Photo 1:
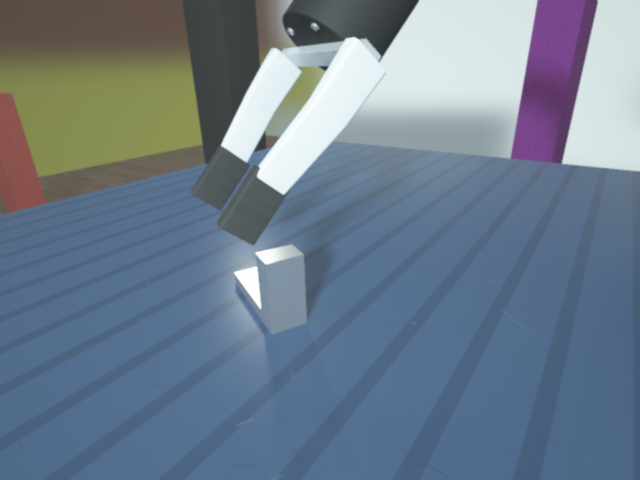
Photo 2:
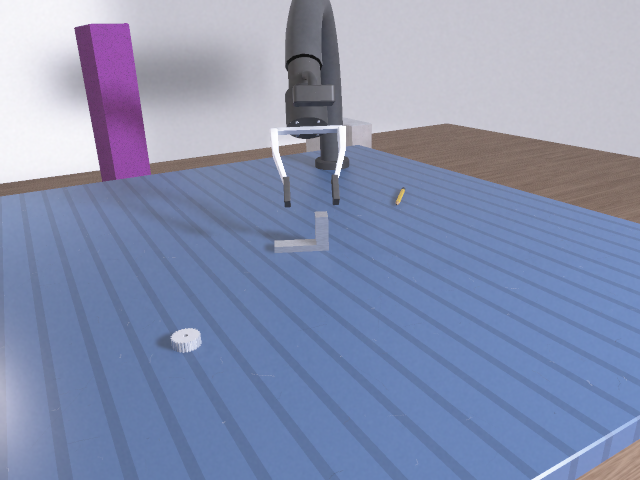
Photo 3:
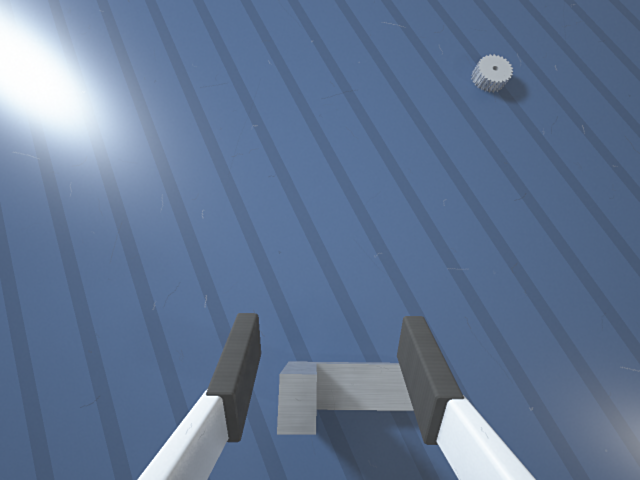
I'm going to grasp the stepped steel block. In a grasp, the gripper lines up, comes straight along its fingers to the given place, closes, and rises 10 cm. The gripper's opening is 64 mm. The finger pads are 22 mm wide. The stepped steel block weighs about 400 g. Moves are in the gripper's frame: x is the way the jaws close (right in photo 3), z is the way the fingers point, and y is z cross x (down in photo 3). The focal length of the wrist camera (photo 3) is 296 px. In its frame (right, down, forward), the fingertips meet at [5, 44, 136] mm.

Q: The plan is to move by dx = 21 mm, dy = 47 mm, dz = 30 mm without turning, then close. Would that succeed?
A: No.
